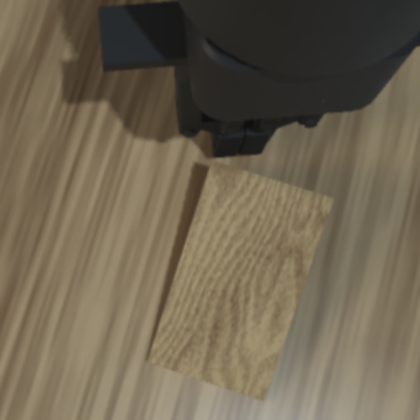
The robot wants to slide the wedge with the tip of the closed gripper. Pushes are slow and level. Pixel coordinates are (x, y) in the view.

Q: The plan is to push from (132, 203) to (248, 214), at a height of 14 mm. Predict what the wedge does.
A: It slides, and turns clockwise by about 30° (seen from above).
